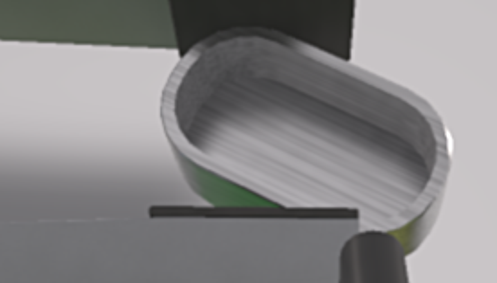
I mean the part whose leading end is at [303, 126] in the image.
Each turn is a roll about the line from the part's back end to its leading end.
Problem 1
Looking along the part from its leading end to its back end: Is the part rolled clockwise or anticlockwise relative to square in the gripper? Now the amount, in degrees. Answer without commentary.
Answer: clockwise, 28.4°
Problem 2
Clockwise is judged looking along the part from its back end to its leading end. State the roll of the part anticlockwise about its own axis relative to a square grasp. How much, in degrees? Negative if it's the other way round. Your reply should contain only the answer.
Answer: +28.4
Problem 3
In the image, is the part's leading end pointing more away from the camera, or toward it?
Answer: toward
